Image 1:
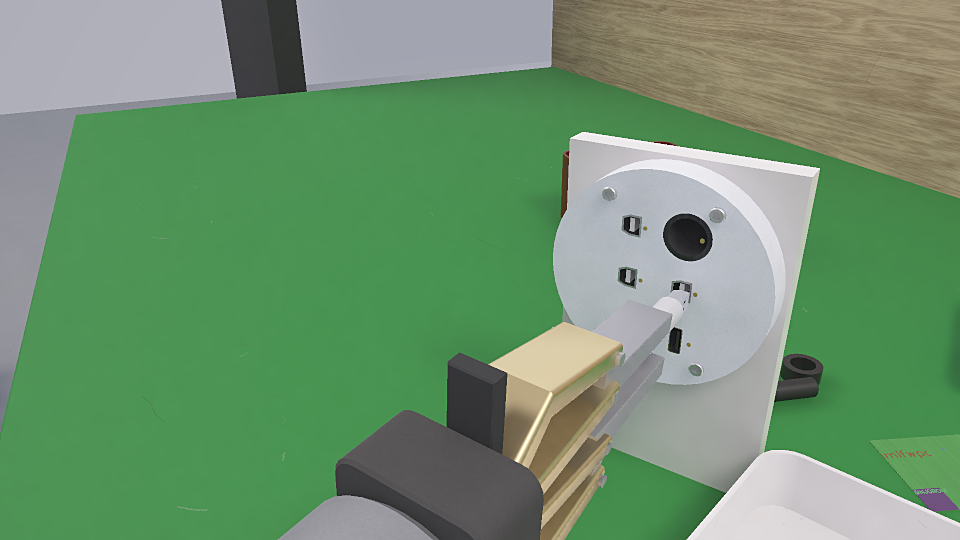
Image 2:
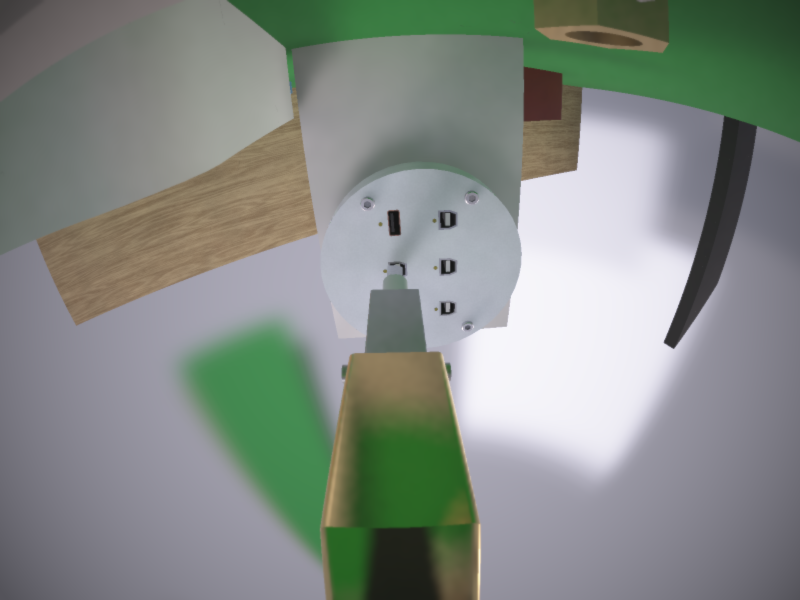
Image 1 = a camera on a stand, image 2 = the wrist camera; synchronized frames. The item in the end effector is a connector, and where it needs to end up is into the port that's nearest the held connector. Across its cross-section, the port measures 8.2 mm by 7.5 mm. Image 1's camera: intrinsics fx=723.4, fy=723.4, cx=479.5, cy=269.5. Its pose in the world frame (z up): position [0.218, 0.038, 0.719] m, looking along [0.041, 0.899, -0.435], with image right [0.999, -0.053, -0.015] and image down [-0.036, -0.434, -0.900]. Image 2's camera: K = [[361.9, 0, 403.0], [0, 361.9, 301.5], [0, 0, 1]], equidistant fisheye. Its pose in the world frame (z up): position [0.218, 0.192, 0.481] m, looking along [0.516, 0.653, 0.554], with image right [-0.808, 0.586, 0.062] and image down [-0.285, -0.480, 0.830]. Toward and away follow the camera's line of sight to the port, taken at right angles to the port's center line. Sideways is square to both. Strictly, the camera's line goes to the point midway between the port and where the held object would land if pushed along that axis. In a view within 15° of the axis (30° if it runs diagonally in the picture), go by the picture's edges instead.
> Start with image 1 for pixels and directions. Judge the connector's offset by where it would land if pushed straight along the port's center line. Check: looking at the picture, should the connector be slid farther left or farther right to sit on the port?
Farther left
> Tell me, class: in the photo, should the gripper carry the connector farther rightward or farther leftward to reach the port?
It should carry it farther leftward.
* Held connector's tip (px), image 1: [680, 298]
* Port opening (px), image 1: [681, 290]
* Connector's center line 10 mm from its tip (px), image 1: [672, 307]
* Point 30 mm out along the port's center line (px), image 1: [654, 318]
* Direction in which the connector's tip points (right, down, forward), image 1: [0.57, -0.37, 0.74]
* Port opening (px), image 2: [397, 270]
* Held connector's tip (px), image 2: [394, 272]
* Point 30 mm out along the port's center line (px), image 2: [399, 302]
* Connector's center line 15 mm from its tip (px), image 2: [395, 287]
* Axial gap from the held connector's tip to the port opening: 4.2 mm
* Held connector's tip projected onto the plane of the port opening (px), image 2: [394, 268]
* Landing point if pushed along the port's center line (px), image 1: [684, 294]
